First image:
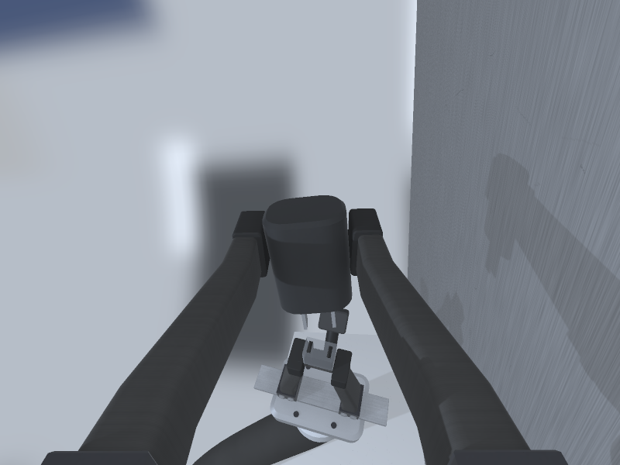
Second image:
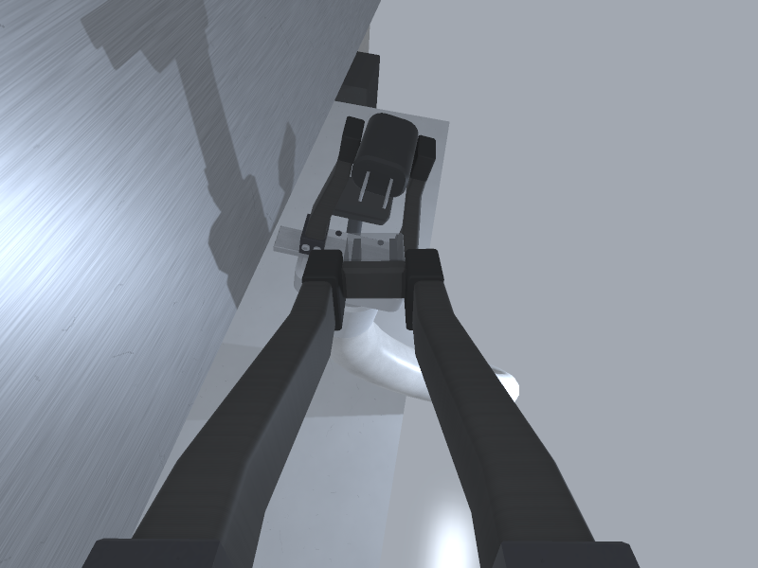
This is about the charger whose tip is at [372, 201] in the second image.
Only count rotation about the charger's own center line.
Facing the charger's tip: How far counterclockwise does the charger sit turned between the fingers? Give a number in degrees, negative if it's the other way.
0
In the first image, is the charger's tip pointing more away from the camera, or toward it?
Away
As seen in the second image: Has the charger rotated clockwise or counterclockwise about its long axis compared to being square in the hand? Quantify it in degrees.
0 degrees
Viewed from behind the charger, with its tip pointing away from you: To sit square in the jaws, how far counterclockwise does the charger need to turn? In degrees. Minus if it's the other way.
0
